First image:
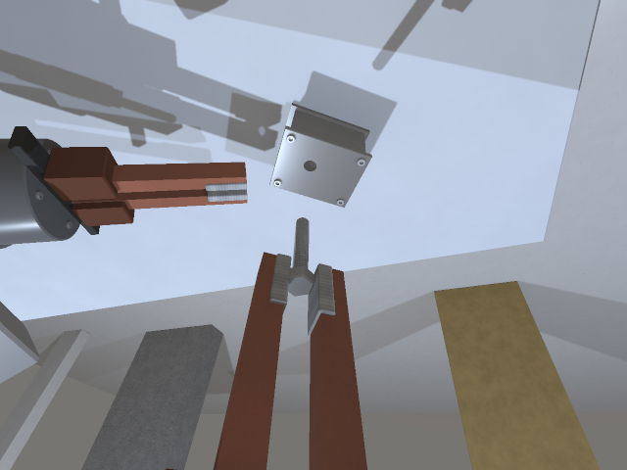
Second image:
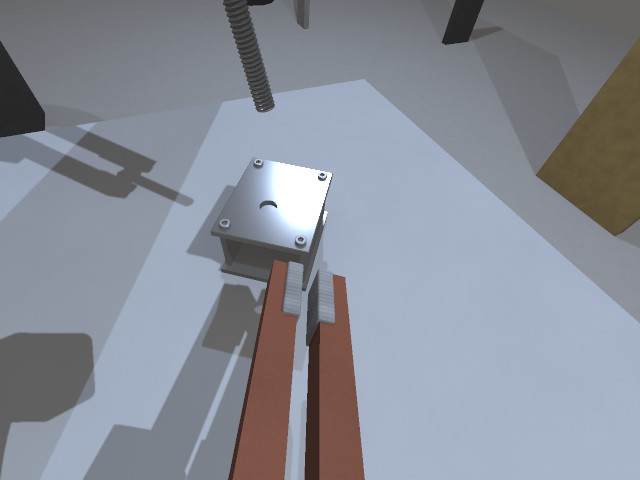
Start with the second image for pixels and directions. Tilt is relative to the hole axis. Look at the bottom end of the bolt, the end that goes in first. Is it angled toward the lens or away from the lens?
toward
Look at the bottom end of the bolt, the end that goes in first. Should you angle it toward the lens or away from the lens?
away
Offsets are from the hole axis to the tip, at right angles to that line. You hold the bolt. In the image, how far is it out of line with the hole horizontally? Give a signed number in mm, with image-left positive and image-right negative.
-2 mm
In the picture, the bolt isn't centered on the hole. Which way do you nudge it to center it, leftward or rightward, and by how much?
Leftward, 2 mm
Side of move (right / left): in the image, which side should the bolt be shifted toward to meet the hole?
Left
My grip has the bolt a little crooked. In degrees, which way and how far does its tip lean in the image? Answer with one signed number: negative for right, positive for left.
-13°
